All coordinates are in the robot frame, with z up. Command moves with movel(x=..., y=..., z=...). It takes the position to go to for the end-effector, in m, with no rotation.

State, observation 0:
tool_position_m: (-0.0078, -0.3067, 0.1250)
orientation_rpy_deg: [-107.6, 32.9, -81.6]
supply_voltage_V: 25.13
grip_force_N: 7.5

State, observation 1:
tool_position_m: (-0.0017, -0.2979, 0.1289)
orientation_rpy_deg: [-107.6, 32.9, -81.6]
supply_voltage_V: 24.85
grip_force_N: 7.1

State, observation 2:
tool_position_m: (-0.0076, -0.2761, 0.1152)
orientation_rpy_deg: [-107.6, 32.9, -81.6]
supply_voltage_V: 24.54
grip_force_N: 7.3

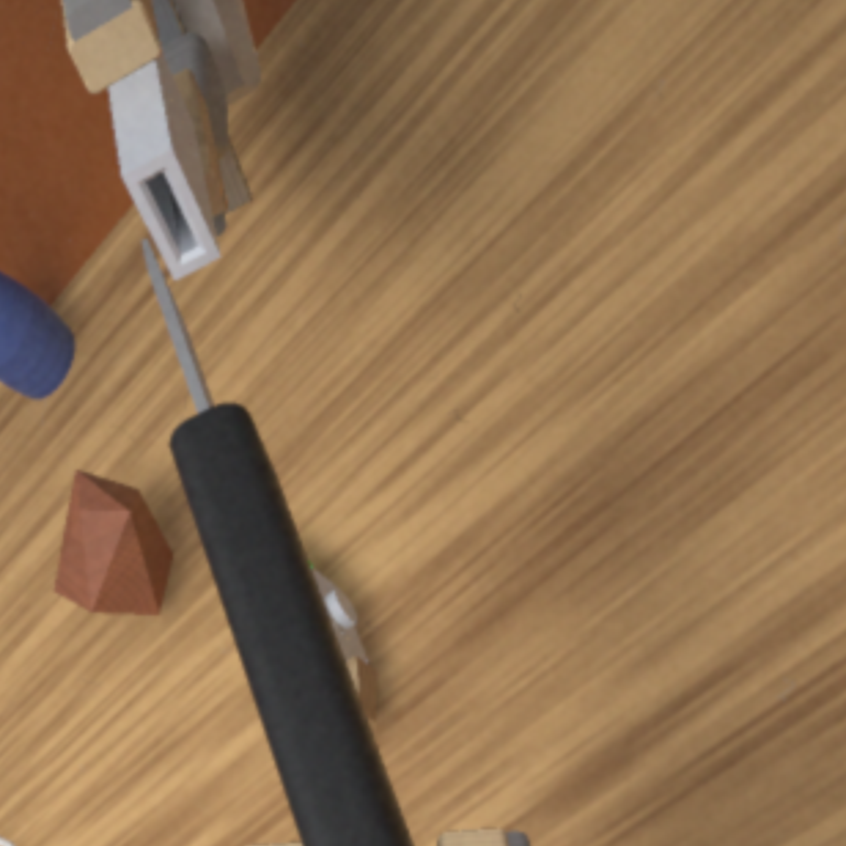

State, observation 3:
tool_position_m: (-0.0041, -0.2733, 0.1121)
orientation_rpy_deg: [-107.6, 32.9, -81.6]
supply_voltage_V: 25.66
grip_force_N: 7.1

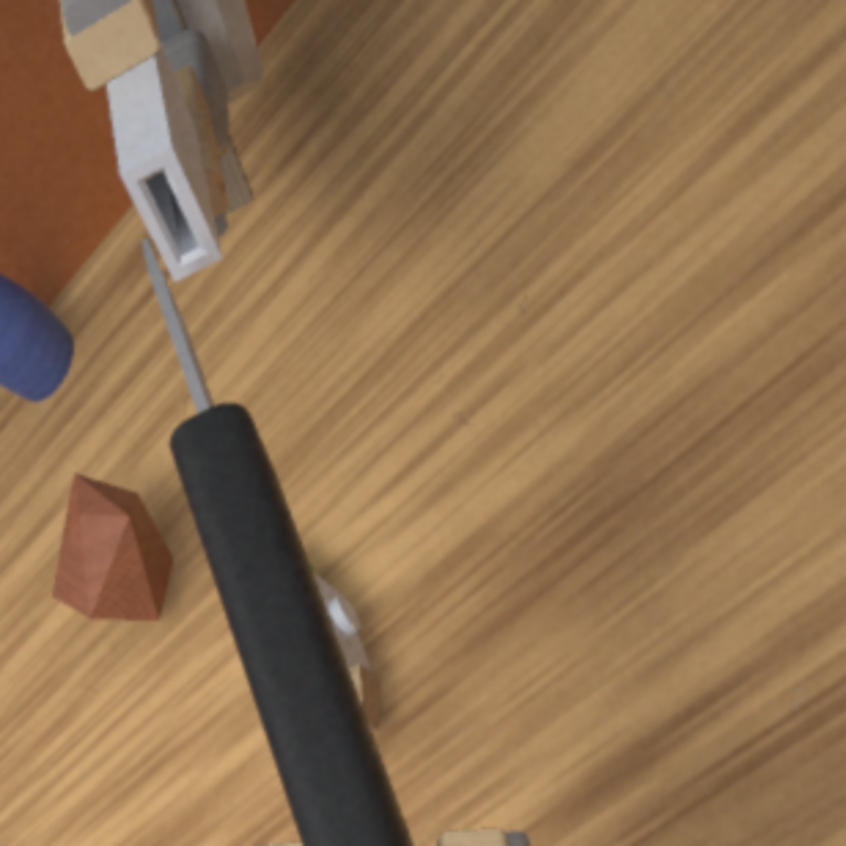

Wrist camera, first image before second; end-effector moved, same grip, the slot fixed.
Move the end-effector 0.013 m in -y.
movel(x=-0.0041, y=-0.2863, z=0.1121)
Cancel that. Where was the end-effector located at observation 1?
(-0.0017, -0.2979, 0.1289)
